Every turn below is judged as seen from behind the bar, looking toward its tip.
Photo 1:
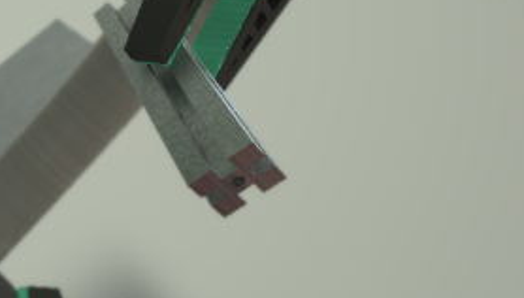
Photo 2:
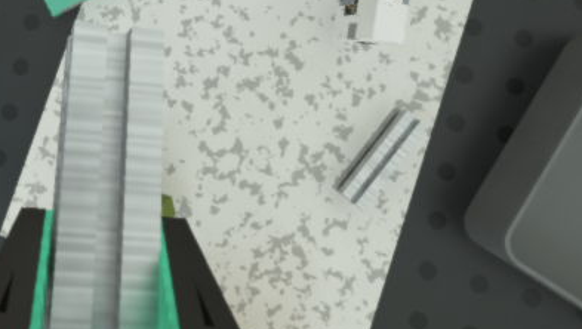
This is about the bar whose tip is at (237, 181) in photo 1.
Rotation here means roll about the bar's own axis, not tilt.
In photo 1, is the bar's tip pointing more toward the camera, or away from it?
toward

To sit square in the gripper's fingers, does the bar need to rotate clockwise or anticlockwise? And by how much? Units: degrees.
6 degrees anticlockwise

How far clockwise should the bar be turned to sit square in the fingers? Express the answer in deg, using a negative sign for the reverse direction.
-6
